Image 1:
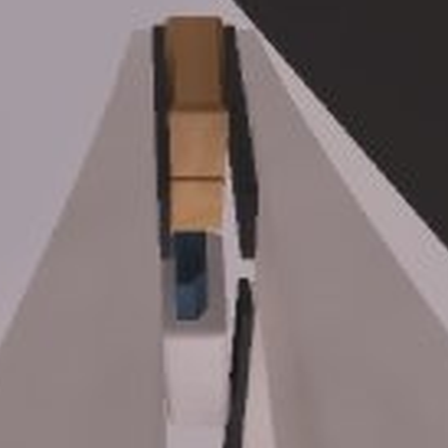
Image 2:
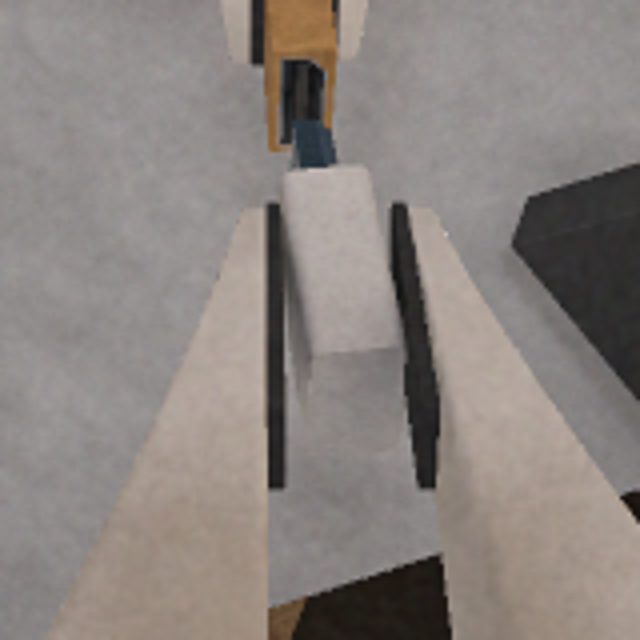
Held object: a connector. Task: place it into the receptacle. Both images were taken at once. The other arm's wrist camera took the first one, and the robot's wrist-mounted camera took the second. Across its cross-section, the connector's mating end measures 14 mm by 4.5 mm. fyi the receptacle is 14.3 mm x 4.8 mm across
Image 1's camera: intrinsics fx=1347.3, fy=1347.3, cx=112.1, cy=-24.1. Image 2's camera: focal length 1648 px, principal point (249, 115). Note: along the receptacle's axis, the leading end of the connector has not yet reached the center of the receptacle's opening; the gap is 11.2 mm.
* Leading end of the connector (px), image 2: (310, 159)
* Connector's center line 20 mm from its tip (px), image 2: (336, 298)
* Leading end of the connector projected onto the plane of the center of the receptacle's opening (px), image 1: (191, 192)

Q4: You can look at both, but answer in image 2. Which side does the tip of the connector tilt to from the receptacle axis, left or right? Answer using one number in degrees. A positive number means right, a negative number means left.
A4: -4
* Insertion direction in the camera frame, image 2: [-0.05, -0.72, 0.69]
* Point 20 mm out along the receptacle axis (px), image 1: (187, 268)
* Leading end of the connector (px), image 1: (189, 243)
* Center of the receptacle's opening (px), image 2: (302, 102)
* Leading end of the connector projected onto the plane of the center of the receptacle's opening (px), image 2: (303, 90)
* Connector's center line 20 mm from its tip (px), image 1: (195, 324)
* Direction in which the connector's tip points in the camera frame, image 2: [-0.11, -0.72, 0.69]
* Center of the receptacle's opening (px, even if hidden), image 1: (190, 180)
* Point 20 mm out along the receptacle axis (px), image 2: (314, 230)

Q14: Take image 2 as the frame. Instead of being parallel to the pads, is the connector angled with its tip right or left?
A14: Left
